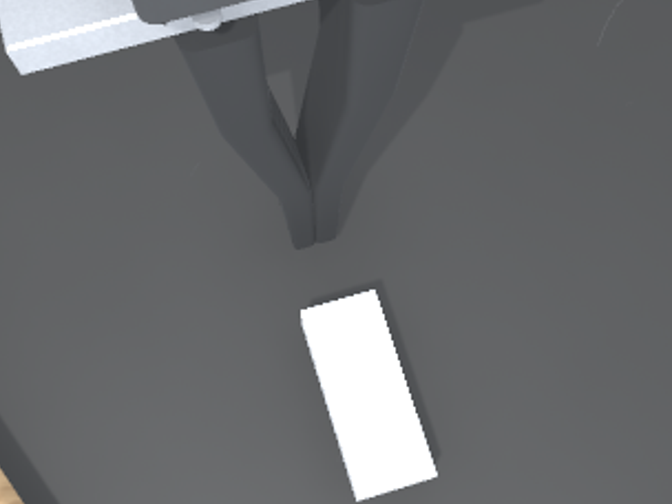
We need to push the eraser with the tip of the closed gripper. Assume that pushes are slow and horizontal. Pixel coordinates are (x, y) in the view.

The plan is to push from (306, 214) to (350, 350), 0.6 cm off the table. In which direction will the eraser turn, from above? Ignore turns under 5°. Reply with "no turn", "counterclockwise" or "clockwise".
no turn

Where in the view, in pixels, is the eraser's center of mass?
(365, 395)

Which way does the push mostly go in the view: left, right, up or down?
down
